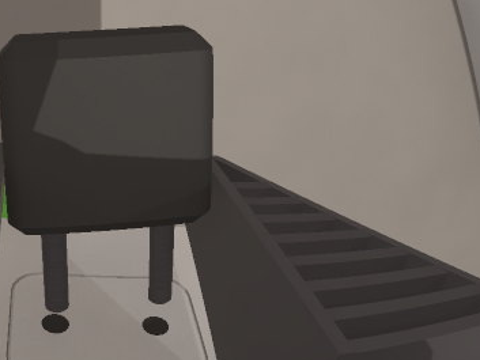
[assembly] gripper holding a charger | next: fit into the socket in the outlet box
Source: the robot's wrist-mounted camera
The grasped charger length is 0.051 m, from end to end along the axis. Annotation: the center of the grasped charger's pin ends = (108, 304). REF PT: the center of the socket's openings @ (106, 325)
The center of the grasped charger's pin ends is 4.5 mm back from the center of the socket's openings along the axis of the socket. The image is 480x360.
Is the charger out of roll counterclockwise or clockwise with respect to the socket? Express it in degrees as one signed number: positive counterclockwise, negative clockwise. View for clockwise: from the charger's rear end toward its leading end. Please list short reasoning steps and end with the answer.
Across its leading end, its midline runs from (45, 308) to (170, 298)
Matched to the socket, that would run from (45, 308) to (170, 298)
So it's rolled about 0°
Answer: 0
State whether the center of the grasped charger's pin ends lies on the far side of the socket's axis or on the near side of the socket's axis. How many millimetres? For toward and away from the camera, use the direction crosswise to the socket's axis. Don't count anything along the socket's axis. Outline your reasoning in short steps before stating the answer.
Leading end at (108, 304), socket at (106, 325)
Gap along the axis ≈ 4.5 mm
Pushed straight in, it lands at (105, 320)
Its miss has a component of 4.7 px to the far side
Scale that way ≈ 3.68 px/mm
Offset = 4.7 / 3.68 = 1.3 mm
Answer: 1.3 mm to the far side
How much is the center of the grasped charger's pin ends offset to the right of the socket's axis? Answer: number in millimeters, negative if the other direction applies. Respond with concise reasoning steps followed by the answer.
Leading end at (108, 304), socket at (106, 325)
Gap along the axis ≈ 4.5 mm
Pushed straight in, it lands at (105, 320)
Its miss has a component of 2.2 px left
Scale that way ≈ 5.3 px/mm
Offset = 2.2 / 5.3 = 0.4 mm
Answer: -0.4
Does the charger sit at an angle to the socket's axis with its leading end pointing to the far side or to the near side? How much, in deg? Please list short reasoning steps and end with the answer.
If it were straight, the charger would be seen about 46° from end-on
It's seen about 55° from end-on
Its rear end leans 55 - 46 = 9° to the far side, so its leading end points to the near side
Answer: 9° to the near side
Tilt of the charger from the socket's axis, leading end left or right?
right
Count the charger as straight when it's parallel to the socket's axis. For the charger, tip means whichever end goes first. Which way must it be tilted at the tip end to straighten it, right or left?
left
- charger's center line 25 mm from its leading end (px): (107, 183)
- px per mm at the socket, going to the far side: 3.7
